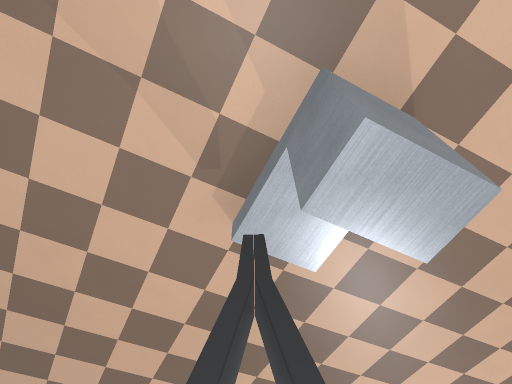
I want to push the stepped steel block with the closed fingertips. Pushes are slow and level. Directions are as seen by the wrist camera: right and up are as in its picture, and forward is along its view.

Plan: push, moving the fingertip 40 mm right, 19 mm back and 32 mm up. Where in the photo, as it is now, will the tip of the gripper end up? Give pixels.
(362, 177)

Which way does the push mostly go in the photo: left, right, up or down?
right

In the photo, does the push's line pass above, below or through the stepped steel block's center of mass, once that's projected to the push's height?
Through it

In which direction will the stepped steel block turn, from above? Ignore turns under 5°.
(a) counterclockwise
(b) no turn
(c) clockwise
b

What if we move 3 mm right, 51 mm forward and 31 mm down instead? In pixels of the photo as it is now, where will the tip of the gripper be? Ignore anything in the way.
(260, 291)

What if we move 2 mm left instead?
(250, 253)

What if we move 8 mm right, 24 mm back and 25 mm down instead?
(277, 337)

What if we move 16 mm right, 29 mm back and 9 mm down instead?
(302, 297)
